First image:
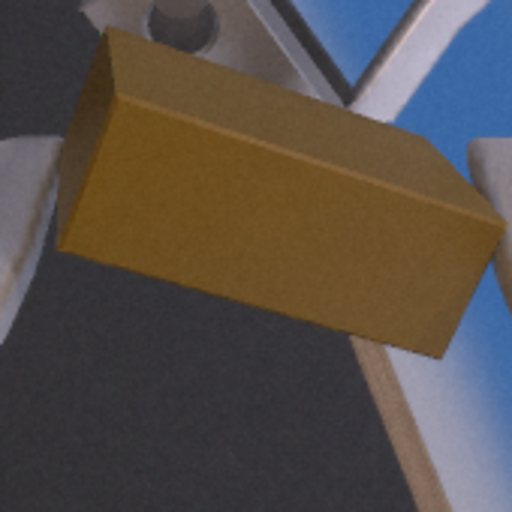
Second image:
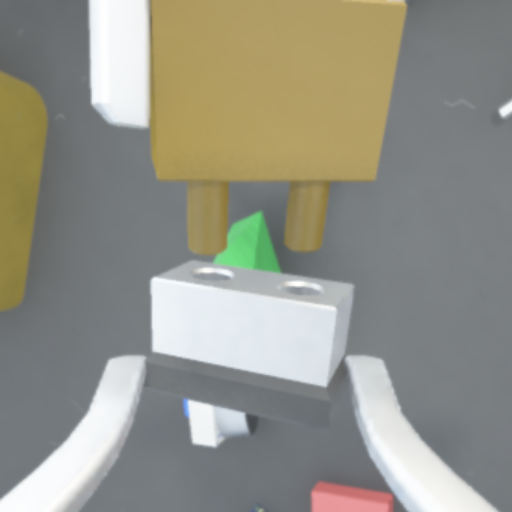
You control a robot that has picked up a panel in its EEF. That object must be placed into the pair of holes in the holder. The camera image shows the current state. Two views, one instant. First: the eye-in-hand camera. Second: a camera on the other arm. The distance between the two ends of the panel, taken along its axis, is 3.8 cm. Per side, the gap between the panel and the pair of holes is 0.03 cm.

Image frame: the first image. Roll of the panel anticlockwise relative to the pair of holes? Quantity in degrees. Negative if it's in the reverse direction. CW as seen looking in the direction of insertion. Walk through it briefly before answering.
Across its tip, its midline runs from (218, 132) to (240, 79)
Matched to the pair of holes, that would run from (205, 123) to (253, 89)
So it's rolled about 33° anticlockwise
Answer: +33
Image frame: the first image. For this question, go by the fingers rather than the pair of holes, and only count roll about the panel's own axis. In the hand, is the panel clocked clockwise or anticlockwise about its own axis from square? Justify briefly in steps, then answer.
Across its tip, its midline runs from (218, 132) to (240, 79)
Square in the fingers, that would run from (229, 133) to (229, 78)
So it's rolled about 22° clockwise
Answer: clockwise
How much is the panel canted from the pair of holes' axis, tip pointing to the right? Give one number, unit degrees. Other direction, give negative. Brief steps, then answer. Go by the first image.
Tip at (229, 106)
30 mm back along its center line: (274, 201)
If it were straight, that would be at (244, 240)
The difference has a component of 33.9 px to the right
At about 11.05 px/mm, that's 33.9 / 11.05 = 3.1 mm
Its tail end leans asin(3.1 / 30) = 6° that way, so its tip points to the left
Answer: -6
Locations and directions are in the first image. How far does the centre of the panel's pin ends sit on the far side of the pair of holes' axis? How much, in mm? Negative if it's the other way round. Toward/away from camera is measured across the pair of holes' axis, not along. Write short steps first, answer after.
The first image: tip at (229, 106), pair of holes at (225, 84)
The second image: tip at (255, 248), pair of holes at (255, 281)
Let g be the gap along the axis, d the offset away from the first image's camera, and s the offset to the right in the first image
s ≈ 0.2 mm
In the first image it looks 2.6 mm out along the axis: 0.39 g + 0.92 d = 2.6
In the second image it looks 6.0 mm out along the axis: 0.96 g + 0.2 d - 0.18 s = 6.0
Solving: g = 6.3 mm, d = 0.2 mm
Answer: +0.2
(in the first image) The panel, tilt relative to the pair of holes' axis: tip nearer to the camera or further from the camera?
further
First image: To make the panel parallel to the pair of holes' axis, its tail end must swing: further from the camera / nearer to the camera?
further
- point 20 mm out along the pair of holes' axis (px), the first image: (233, 158)
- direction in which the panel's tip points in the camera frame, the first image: [-0.18, -0.34, 0.92]
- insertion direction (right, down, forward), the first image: [-0.09, -0.46, 0.88]
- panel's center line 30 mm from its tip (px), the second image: (268, 59)
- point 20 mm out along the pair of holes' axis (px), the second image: (262, 167)
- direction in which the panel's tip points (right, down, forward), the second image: [-0.06, 0.82, 0.57]
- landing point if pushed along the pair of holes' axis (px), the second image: (253, 280)
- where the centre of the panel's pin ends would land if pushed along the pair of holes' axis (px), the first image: (227, 85)
